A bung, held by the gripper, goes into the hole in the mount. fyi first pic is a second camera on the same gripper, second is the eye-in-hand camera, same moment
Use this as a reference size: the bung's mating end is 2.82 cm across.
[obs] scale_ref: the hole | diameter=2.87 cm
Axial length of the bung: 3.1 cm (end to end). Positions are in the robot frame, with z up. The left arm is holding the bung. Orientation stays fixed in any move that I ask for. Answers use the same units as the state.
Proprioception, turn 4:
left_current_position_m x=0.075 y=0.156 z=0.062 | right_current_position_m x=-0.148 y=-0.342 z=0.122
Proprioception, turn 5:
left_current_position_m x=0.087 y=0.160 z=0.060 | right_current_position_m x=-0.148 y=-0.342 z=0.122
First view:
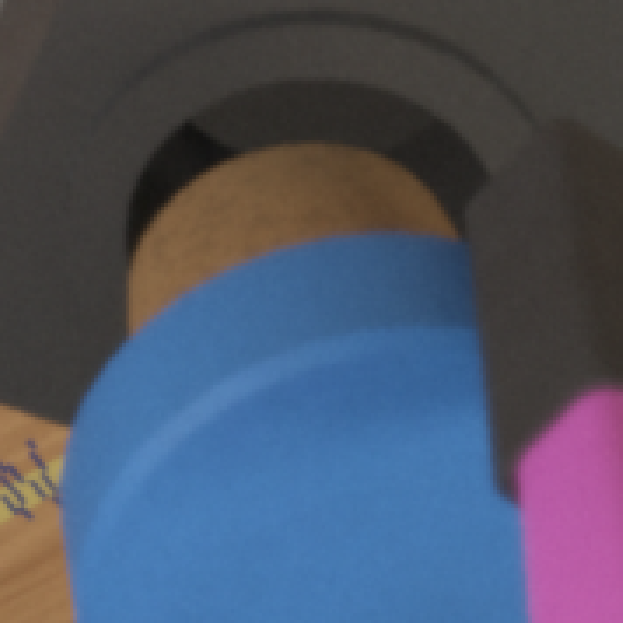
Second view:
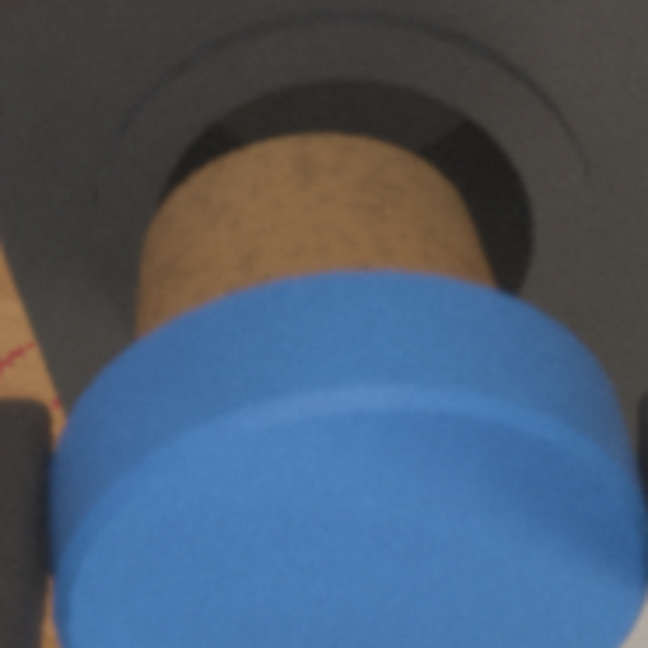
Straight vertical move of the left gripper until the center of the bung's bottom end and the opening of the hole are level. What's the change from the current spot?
x=0.000 y=0.000 z=-0.002
